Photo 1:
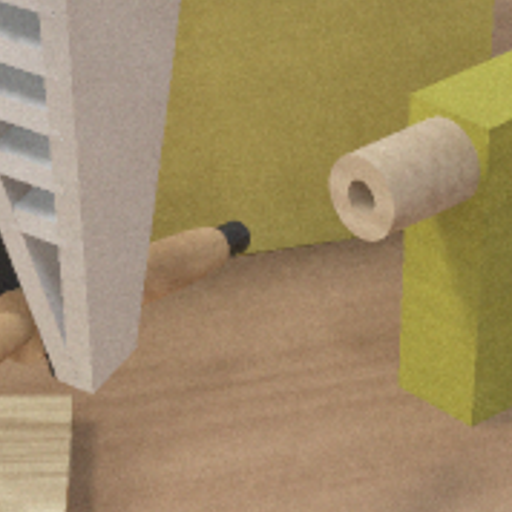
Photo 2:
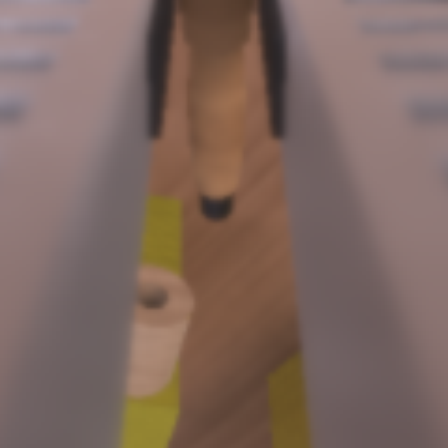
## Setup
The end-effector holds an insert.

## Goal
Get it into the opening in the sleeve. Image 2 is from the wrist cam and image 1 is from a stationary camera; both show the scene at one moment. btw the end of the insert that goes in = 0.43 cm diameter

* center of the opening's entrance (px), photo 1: x=361, y=198
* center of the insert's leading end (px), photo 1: x=237, y=236
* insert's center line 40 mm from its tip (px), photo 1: x=38, y=319
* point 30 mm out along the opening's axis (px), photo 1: x=179, y=279
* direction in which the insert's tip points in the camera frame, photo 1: [0.72, -0.32, 0.62]
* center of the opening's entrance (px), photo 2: x=151, y=295
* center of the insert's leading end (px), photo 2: x=216, y=208
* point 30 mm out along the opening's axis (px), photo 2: x=197, y=124
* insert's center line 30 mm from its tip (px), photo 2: x=216, y=40
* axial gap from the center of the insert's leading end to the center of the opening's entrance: 15.9 mm
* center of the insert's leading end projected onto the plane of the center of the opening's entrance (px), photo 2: x=190, y=293
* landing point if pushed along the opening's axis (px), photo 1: x=331, y=194
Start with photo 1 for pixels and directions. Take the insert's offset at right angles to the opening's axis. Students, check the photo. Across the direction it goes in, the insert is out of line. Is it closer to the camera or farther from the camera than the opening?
Farther
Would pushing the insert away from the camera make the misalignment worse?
Yes
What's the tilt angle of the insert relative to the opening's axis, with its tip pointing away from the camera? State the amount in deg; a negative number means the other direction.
16.4
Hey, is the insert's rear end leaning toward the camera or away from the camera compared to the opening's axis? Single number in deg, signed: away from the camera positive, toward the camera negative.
-16.4
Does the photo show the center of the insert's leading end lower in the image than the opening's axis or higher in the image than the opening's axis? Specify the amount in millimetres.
higher, 2.0 mm
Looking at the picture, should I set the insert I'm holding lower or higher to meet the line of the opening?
lower
